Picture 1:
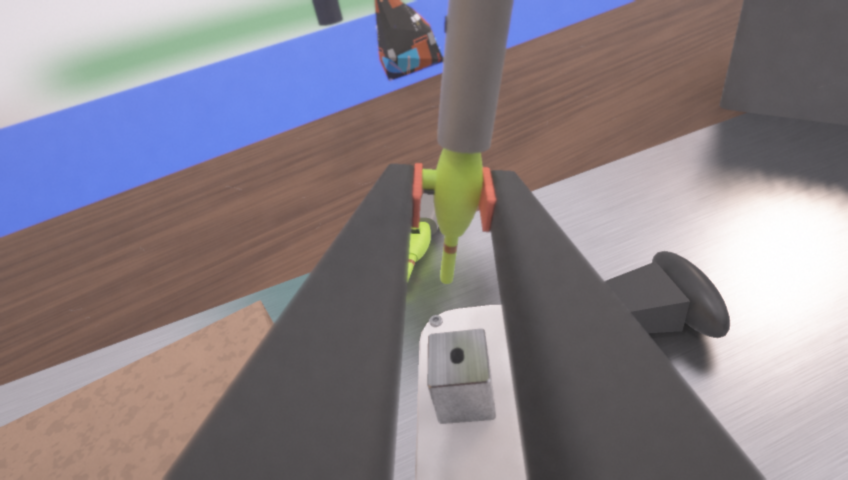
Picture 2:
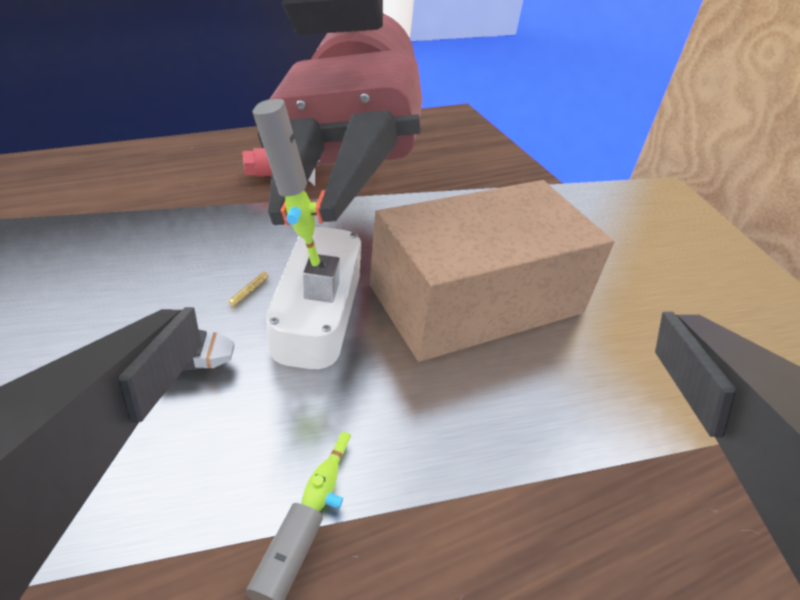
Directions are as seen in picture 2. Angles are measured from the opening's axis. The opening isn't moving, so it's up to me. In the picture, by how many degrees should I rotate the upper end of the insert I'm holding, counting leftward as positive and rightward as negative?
-13°
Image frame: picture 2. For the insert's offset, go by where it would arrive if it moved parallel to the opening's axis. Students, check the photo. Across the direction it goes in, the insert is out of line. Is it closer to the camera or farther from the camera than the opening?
Closer
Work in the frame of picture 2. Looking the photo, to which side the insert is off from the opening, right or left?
Left
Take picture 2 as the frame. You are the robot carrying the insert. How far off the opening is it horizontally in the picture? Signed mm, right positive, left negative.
-2.8 mm
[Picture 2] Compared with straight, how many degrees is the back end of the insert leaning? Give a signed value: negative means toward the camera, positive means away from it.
+3°
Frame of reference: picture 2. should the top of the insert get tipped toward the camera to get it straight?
yes
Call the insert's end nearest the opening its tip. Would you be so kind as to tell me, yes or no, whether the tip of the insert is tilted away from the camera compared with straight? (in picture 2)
No
